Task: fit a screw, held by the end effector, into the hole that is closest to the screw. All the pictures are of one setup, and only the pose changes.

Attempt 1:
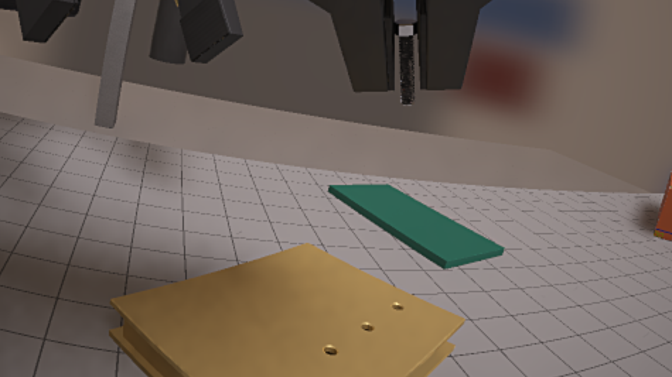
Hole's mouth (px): (330, 350)

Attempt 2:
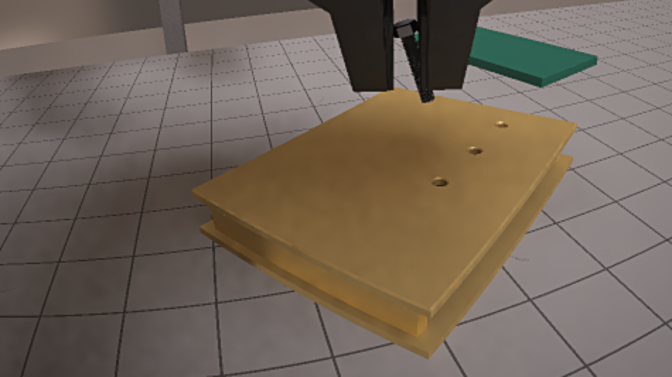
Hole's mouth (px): (440, 181)
